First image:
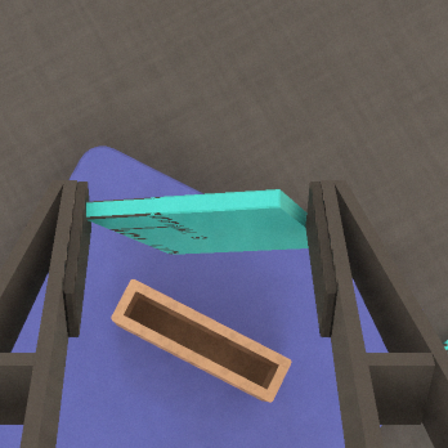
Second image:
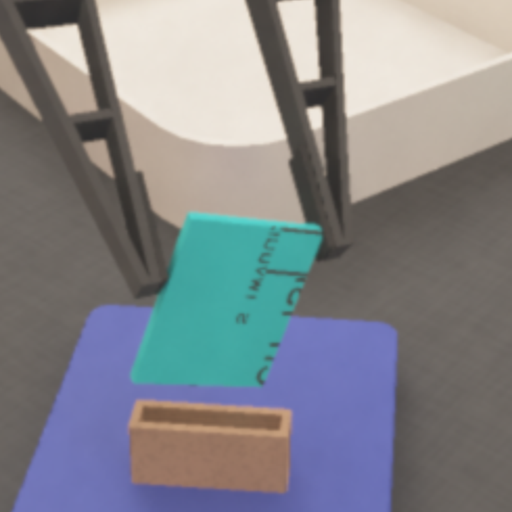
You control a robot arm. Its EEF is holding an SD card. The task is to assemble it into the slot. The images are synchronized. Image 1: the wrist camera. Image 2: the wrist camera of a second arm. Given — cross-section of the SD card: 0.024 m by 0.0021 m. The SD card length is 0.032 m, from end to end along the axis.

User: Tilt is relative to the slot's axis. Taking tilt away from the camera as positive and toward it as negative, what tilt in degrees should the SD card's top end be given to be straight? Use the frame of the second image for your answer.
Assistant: -5°
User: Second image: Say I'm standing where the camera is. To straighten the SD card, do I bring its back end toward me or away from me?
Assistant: Toward
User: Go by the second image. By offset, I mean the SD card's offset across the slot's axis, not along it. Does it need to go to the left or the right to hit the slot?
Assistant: right
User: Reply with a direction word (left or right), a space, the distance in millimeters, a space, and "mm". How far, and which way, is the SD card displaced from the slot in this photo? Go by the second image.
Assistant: left 2 mm
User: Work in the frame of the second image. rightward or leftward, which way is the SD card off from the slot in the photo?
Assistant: leftward
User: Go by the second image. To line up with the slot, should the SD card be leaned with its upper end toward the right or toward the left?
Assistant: Its upper end should be leaned toward the left.
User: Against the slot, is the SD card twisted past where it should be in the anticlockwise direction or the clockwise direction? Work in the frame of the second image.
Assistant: anticlockwise
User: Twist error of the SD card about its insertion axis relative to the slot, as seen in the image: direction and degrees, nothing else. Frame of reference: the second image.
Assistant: counterclockwise 27°
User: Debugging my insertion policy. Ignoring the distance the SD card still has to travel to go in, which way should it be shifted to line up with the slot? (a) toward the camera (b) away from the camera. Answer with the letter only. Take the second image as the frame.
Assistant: b
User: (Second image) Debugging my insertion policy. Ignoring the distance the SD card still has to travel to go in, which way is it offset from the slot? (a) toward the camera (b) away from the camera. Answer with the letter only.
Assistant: a
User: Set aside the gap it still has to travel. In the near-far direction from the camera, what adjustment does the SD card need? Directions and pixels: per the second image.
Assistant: Move it farther from the camera.
